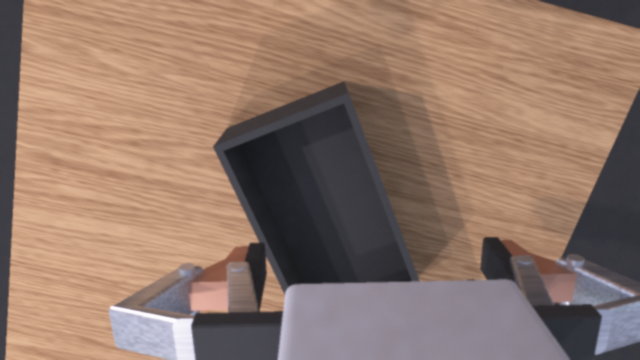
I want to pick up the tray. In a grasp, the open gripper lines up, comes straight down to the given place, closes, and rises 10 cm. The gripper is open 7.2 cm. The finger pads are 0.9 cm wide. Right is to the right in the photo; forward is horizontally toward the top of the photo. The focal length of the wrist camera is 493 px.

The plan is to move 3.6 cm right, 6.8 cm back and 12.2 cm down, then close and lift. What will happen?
It's held firmly, and lifts cleanly.

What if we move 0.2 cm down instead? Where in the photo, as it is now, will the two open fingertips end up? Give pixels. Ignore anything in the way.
[266, 254] and [478, 250]

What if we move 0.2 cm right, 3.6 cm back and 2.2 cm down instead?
[280, 312] and [459, 308]

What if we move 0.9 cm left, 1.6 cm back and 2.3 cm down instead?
[251, 267] and [436, 263]
